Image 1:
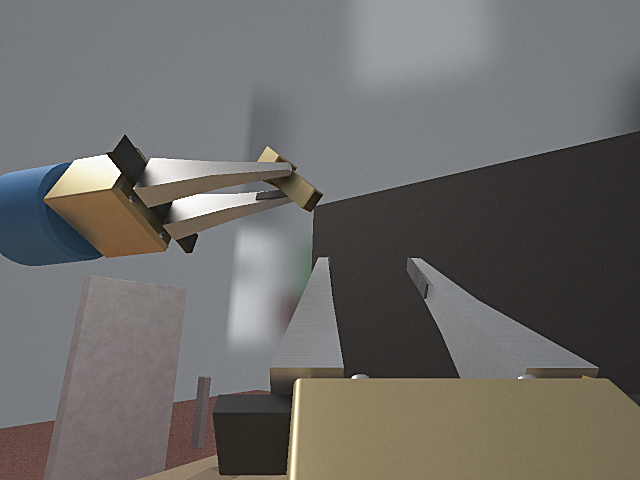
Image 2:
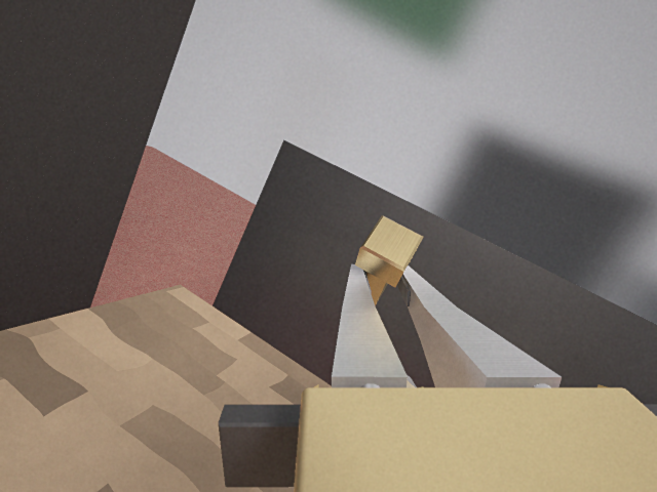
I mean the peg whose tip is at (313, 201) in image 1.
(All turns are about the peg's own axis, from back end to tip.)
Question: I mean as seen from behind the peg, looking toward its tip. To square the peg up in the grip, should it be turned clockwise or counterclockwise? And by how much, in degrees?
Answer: counterclockwise, 31.4°
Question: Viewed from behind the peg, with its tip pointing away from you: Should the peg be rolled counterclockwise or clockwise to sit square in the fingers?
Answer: counterclockwise
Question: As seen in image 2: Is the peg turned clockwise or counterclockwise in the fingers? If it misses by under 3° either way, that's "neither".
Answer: clockwise
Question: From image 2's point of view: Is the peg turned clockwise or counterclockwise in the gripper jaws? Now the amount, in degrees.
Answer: clockwise, 31.4°
